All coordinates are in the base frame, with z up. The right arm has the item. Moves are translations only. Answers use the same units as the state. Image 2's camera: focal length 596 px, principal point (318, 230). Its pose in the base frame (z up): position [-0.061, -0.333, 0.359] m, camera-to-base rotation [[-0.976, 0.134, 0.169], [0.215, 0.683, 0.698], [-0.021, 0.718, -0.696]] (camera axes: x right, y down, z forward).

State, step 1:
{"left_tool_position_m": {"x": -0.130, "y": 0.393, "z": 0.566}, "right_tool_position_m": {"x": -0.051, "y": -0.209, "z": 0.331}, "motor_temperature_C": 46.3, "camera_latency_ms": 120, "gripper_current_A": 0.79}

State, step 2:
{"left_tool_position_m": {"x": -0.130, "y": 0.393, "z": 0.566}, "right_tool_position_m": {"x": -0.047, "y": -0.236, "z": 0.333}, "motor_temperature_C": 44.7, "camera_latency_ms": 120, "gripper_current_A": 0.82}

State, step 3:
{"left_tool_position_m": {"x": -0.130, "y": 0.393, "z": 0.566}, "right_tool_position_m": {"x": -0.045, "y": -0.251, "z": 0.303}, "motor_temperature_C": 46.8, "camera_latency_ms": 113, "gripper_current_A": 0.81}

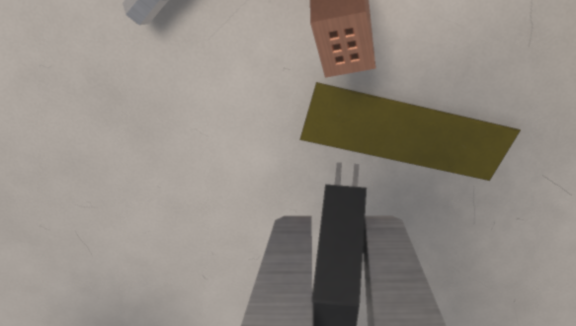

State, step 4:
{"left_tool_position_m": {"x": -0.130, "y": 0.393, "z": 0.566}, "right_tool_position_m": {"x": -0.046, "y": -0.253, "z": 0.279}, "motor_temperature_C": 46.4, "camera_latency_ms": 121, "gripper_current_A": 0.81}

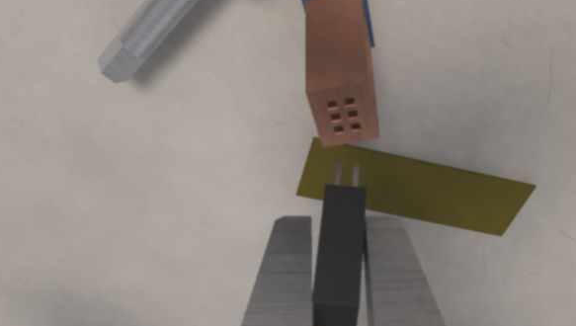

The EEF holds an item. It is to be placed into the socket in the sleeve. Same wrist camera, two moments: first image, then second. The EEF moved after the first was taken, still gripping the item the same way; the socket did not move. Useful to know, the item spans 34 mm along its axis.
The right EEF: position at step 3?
{"x": -0.045, "y": -0.251, "z": 0.303}
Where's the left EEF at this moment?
{"x": -0.130, "y": 0.393, "z": 0.566}
